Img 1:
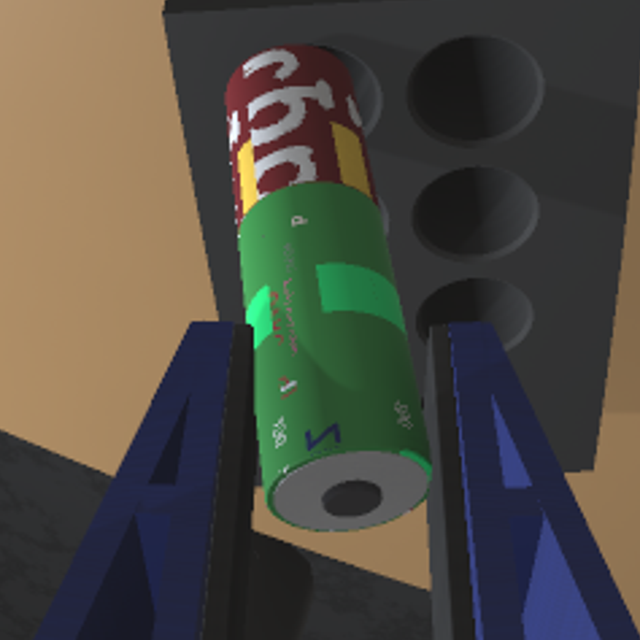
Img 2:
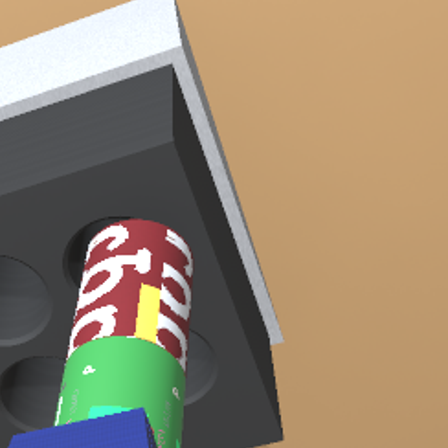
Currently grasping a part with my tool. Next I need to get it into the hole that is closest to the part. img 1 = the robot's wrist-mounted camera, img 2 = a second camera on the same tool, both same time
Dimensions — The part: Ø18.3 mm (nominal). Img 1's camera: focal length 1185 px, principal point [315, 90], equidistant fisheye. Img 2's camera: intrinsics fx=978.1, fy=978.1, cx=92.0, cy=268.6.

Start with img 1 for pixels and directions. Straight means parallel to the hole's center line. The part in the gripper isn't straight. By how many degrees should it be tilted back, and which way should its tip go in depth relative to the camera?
5°, tip away from the camera
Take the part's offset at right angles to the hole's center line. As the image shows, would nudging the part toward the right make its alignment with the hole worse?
No
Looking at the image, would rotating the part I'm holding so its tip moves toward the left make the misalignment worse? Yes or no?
Yes
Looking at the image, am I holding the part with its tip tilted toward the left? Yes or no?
Yes
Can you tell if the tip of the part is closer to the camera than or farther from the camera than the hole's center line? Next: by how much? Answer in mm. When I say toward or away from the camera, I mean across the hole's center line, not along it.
5 mm closer
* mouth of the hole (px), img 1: [312, 101]
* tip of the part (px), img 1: [289, 93]
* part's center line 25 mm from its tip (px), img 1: [308, 220]
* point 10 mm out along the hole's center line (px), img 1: [311, 142]
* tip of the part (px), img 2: [140, 259]
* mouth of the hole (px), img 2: [120, 266]
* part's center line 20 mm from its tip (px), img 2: [129, 344]
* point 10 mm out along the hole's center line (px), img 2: [117, 298]
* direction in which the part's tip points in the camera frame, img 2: [0.12, -0.67, 0.73]
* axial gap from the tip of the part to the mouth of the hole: 4 mm
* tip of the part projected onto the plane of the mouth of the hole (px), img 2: [140, 245]
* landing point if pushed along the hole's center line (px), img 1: [290, 75]
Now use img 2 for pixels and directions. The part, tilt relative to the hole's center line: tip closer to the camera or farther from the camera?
closer
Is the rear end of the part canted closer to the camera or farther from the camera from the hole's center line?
farther
